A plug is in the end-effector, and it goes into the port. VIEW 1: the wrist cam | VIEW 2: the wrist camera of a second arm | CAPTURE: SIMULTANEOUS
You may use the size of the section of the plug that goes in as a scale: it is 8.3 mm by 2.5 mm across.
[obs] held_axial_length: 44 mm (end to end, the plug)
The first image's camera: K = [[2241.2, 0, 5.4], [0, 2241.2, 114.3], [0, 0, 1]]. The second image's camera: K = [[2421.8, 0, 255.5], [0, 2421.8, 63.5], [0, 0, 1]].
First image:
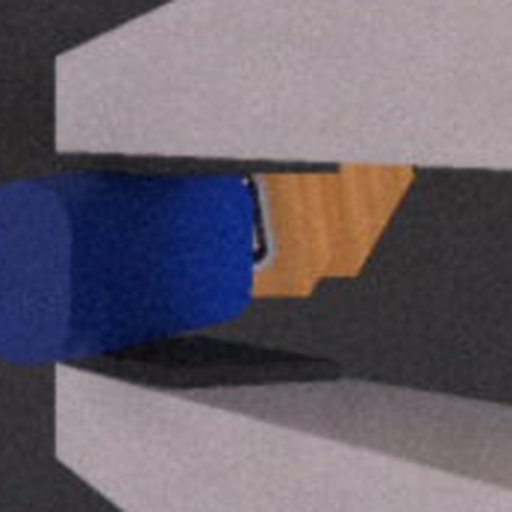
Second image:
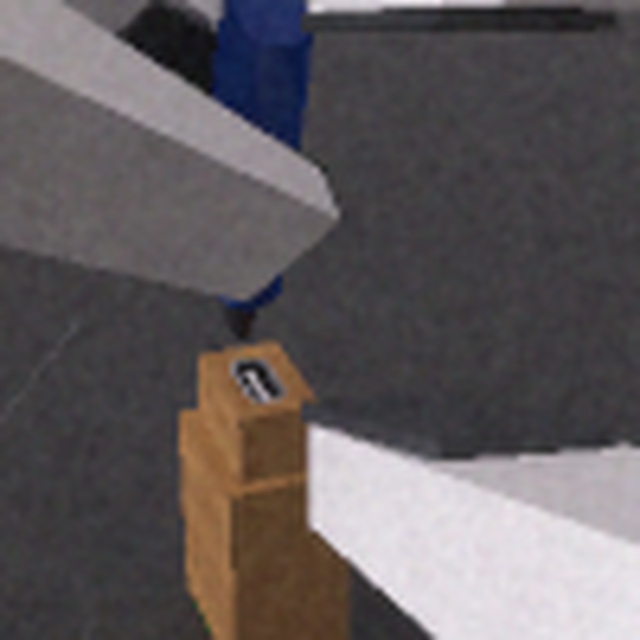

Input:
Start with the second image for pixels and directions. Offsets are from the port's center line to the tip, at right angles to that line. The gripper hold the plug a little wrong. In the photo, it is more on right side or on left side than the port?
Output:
Left side
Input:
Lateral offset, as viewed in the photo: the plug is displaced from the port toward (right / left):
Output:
Left
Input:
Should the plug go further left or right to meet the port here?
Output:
right
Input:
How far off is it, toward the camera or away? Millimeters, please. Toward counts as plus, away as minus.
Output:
+3.6 mm
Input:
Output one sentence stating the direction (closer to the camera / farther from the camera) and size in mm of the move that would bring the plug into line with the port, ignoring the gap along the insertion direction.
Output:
Move it 3.6 mm farther from the camera.
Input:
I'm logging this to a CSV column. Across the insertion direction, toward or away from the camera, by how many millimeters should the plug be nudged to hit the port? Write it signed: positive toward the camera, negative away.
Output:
-3.6
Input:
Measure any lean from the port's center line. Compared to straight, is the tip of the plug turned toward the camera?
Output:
No
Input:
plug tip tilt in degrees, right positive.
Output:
-6
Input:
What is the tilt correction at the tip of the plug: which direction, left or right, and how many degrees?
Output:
Right, 6°
